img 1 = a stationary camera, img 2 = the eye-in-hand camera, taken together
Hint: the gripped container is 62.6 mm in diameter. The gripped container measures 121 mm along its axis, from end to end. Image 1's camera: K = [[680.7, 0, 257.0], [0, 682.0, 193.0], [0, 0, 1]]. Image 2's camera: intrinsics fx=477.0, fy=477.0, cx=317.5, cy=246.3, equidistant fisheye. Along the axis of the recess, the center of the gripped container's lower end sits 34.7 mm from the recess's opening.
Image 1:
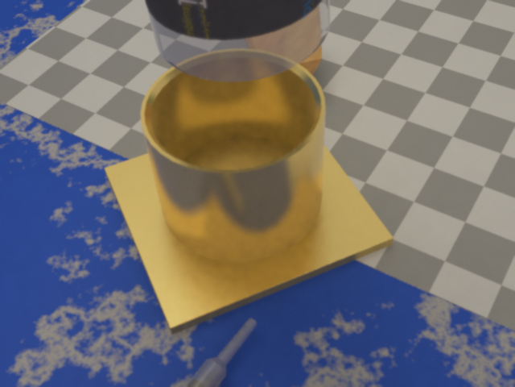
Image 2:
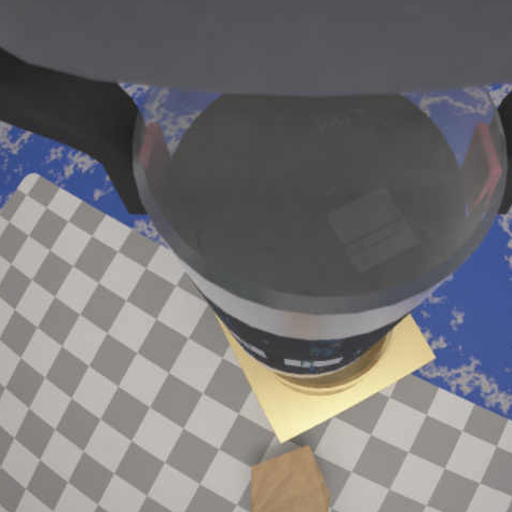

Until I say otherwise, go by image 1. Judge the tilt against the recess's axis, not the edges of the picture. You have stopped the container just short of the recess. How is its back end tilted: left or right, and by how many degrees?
Left, 2.8°
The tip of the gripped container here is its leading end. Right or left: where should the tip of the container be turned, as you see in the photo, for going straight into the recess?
left
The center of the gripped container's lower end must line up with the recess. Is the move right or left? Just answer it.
left
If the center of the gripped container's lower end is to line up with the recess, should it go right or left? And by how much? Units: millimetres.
6.2 mm left
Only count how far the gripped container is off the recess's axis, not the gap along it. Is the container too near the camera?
No
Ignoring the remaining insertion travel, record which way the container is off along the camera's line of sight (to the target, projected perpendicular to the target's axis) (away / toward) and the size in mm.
Away, 0.8 mm
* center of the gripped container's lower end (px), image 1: [242, 29]
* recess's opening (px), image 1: [232, 105]
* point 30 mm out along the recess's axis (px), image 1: [226, 42]
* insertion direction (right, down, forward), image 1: [0.05, 0.66, 0.75]
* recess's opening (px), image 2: [320, 313]
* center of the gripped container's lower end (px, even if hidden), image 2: [305, 298]
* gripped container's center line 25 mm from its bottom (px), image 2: [306, 281]
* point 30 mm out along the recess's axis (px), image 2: [320, 297]
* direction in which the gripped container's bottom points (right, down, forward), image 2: [-0.05, 0.34, 0.94]
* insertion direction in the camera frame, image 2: [0.00, 0.34, 0.94]
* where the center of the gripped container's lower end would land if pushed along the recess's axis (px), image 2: [307, 316]
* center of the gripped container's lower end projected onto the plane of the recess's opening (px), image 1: [248, 102]
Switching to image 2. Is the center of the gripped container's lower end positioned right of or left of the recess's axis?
left
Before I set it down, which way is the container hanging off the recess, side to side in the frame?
Left
